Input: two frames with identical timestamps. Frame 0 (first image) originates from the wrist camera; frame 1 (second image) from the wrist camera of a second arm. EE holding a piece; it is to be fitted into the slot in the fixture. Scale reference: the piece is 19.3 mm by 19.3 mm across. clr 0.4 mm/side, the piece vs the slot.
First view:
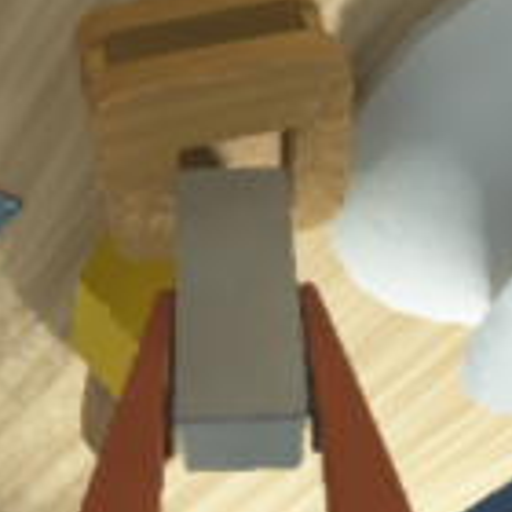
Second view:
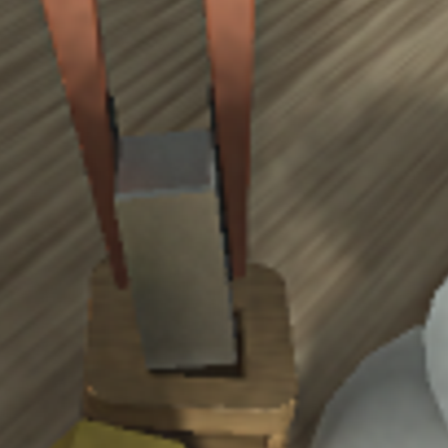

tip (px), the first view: (232, 199)
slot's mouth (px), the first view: (237, 180)
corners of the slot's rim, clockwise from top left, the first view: (179, 153), (290, 132), (289, 205), (187, 226)
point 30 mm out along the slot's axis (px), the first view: (279, 313)
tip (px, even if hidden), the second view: (191, 335)
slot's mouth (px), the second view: (196, 339)
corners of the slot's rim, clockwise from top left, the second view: (152, 304), (239, 309), (244, 376), (151, 371)
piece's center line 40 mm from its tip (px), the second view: (169, 197)
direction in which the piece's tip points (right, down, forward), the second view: [0.13, 0.80, 0.58]
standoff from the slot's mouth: 3 mm
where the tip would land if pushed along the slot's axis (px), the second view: (189, 344)
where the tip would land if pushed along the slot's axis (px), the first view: (229, 188)

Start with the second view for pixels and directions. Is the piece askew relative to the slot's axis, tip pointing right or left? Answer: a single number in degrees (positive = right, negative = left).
11

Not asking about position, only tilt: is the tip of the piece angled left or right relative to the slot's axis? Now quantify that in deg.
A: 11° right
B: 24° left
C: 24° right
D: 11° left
A

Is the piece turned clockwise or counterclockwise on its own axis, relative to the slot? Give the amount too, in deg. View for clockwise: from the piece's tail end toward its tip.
0°

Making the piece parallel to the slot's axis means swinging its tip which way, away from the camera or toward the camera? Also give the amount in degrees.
toward, 2°

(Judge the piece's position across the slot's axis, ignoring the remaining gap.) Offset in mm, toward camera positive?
2 mm

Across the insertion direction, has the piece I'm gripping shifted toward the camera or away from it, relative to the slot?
It has shifted toward the camera.

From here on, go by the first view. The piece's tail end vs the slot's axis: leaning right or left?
left

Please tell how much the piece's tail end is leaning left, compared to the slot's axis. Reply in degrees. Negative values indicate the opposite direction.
11
